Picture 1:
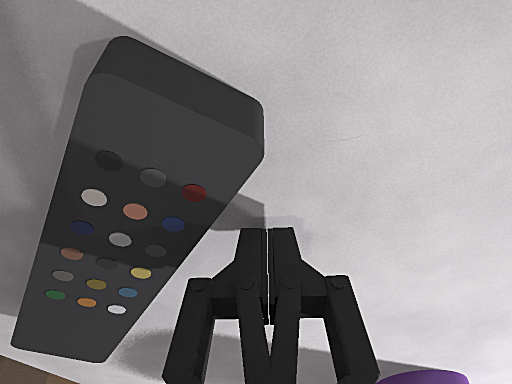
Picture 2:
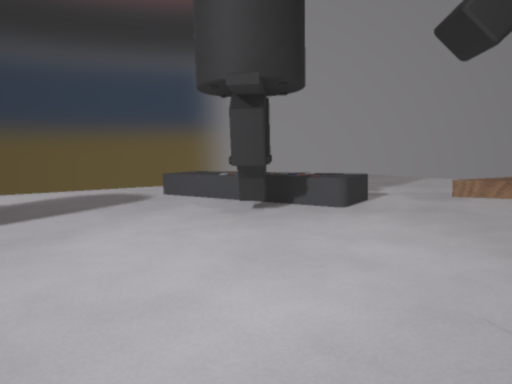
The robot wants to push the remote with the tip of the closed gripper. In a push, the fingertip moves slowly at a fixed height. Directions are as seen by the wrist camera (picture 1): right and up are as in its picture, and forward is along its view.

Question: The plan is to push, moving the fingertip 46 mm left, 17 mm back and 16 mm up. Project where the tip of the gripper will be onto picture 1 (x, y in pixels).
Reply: (131, 197)

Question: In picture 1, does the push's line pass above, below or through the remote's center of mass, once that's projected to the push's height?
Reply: Above it

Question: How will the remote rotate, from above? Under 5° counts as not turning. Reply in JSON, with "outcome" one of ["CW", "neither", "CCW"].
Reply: {"outcome": "CCW"}

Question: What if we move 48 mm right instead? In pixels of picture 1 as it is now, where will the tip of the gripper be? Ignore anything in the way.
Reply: (395, 240)
